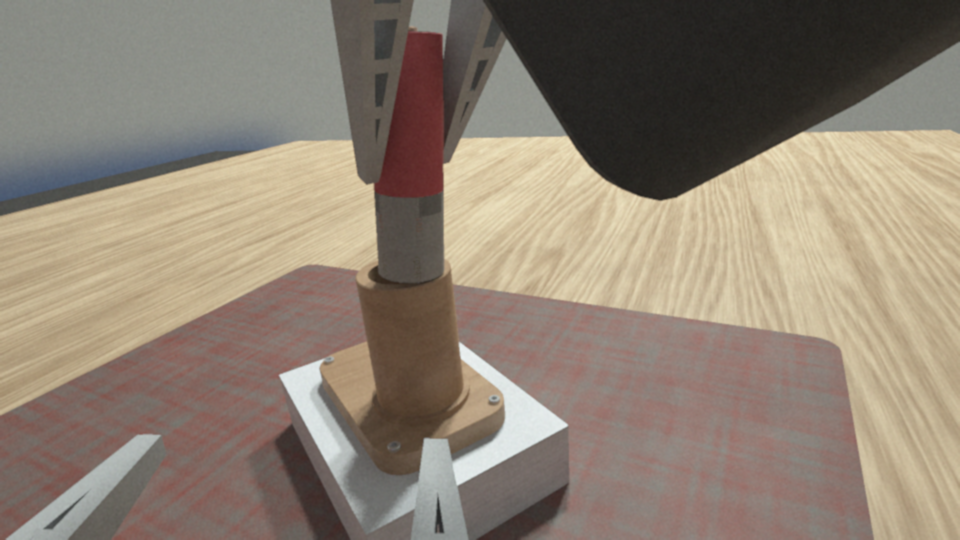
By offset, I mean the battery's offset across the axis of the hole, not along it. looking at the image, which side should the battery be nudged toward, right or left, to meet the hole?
left
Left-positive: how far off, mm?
-2.6 mm
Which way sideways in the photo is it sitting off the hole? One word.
right
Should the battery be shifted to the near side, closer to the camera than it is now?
No
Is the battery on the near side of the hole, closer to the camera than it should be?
Yes
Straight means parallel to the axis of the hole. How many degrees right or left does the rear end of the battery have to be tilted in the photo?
6° left.
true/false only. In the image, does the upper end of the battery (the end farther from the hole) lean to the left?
false
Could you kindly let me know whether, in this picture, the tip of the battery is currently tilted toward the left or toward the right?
The tip is tilted toward the left.
